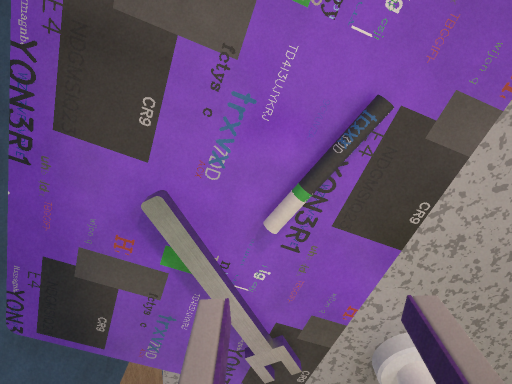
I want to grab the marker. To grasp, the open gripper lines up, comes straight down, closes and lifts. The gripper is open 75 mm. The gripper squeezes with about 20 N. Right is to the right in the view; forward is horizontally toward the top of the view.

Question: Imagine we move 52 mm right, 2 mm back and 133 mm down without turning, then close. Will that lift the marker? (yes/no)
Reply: no

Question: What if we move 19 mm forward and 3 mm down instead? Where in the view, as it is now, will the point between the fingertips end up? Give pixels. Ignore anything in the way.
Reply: (319, 270)

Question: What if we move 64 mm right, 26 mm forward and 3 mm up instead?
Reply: (490, 265)

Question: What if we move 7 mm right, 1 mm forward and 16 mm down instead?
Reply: (324, 281)
